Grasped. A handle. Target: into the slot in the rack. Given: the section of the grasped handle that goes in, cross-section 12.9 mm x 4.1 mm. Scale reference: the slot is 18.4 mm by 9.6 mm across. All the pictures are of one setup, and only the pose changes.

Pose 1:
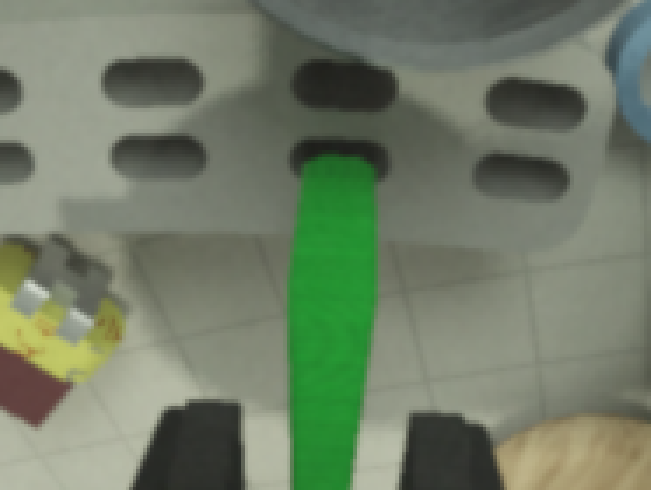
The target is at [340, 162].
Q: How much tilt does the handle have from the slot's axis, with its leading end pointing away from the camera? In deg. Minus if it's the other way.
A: 0
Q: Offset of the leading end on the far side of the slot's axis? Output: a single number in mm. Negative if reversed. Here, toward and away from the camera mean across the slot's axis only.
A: 0
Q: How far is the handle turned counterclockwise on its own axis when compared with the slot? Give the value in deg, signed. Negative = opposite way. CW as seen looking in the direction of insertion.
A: 0
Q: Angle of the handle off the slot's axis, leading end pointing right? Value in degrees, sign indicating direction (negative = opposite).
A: 0

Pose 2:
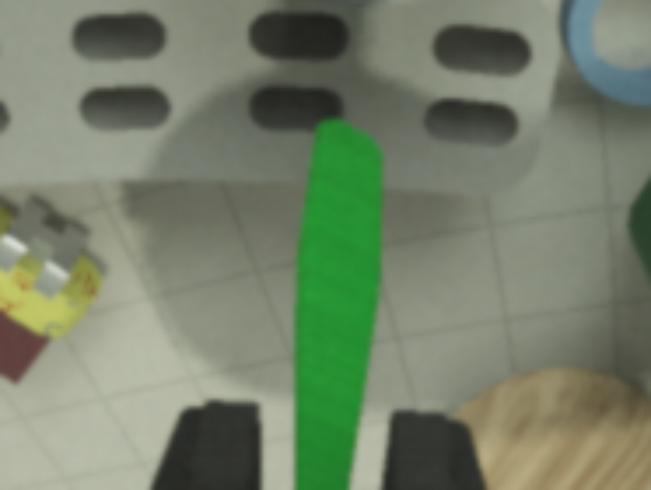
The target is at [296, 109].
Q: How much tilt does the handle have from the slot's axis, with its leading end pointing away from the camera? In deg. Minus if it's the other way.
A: -5
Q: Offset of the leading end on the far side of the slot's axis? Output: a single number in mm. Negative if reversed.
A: -2
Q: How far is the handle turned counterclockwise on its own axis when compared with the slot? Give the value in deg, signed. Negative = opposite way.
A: -28
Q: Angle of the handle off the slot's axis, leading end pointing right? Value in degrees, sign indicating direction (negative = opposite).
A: 1

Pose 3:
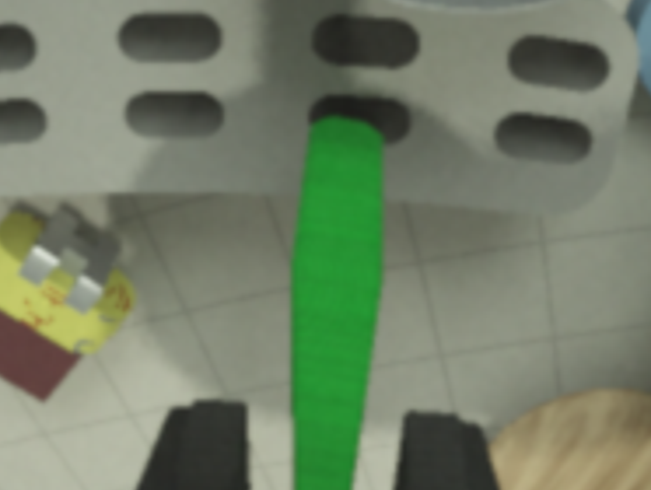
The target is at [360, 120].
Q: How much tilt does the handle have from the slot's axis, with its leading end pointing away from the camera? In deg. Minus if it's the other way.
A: -6
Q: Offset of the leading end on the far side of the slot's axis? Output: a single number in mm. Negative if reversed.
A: 0
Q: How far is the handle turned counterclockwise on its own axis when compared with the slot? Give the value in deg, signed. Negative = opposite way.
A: -9
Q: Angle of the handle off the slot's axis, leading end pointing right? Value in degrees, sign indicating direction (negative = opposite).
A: 1
